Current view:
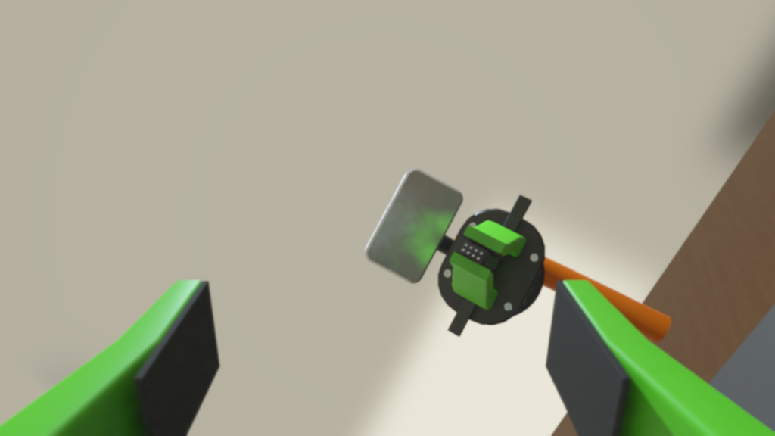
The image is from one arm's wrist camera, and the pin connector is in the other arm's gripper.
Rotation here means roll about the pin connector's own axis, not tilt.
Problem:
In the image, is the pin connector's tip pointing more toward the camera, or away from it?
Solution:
toward

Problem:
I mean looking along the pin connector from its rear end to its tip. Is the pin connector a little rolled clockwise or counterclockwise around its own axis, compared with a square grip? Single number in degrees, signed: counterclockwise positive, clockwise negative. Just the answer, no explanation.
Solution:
1.7
